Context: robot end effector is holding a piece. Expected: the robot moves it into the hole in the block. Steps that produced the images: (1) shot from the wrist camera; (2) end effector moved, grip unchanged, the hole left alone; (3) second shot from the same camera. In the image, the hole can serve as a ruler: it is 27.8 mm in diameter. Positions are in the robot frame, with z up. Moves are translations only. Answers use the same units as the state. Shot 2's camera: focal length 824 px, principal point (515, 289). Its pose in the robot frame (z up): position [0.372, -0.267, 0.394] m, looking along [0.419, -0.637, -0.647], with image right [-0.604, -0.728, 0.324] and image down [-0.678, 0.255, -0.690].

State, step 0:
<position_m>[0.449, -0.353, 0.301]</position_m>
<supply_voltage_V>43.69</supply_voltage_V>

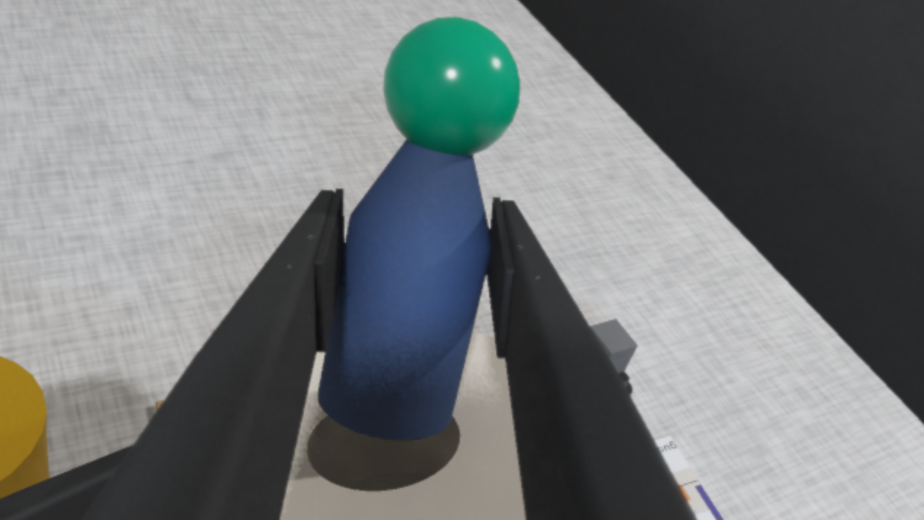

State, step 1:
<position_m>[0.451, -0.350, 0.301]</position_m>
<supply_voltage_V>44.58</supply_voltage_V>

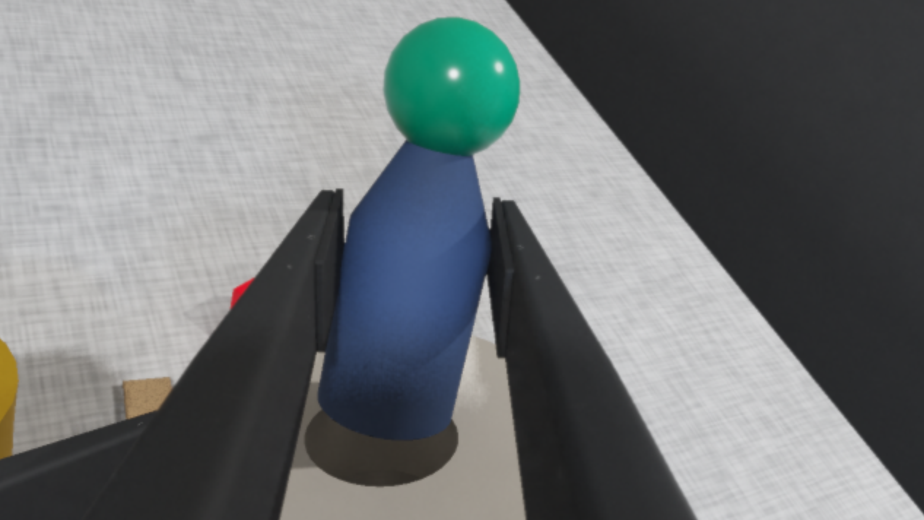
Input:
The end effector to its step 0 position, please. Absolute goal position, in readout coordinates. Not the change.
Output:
[0.449, -0.353, 0.301]
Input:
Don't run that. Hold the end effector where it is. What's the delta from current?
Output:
[0.000, 0.000, 0.000]
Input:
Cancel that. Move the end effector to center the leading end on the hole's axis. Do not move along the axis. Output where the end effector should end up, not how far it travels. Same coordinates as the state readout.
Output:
[0.447, -0.347, 0.302]
